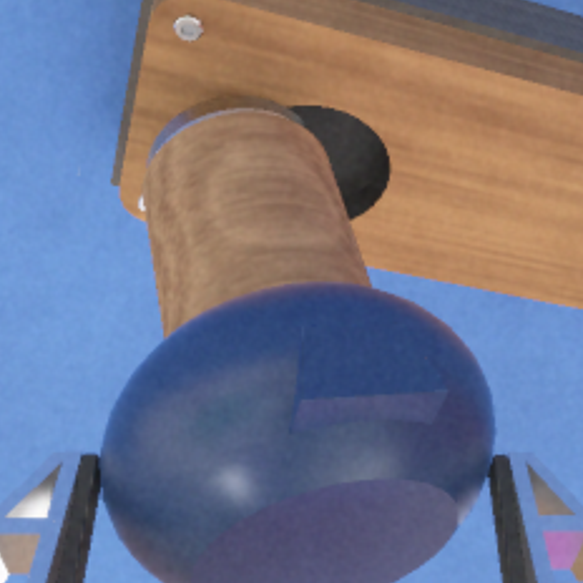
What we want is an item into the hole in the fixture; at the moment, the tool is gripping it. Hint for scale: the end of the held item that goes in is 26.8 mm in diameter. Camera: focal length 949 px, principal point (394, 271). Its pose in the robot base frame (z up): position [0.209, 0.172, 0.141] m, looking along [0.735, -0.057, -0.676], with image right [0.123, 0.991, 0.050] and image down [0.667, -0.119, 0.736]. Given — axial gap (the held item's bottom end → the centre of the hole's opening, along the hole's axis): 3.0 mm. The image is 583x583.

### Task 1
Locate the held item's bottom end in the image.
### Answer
(231, 159)
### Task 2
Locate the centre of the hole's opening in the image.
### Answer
(309, 170)
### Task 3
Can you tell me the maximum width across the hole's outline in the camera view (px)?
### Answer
163 px
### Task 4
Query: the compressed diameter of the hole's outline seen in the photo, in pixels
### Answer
122 px
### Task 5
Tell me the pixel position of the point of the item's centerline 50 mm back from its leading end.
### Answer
(296, 420)
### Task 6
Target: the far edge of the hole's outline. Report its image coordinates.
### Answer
(303, 228)
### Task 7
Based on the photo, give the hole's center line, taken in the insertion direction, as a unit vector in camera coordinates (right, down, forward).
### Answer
[-0.05, -0.74, 0.68]
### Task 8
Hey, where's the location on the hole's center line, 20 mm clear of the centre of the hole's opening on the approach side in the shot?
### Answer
(307, 258)
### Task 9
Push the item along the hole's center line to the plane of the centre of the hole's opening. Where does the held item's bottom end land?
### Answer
(233, 147)
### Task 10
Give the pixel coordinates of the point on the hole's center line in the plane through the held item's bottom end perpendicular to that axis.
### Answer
(309, 182)
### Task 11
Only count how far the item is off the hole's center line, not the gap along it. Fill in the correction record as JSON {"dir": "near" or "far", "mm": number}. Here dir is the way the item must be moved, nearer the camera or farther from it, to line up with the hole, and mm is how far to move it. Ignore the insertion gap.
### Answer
{"dir": "far", "mm": 3.8}
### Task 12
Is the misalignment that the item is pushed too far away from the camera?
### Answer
No
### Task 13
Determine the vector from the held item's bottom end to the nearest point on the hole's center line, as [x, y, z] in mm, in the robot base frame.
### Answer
[6.9, 11.1, 0.0]
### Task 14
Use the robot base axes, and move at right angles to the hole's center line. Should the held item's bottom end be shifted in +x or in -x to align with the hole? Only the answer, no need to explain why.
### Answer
+x
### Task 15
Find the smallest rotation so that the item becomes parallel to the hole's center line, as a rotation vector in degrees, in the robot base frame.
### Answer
[12, -4, 0]
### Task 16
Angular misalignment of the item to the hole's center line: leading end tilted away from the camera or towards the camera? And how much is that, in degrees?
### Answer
0°
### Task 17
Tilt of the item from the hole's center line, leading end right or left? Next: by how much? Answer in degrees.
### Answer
left, 13°
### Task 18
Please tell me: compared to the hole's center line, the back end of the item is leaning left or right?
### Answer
right
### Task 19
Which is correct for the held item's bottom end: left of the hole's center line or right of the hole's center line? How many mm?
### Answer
left, 12.5 mm
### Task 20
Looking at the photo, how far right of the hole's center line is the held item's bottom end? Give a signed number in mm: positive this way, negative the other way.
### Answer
-12.5
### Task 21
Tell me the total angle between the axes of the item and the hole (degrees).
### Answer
13°
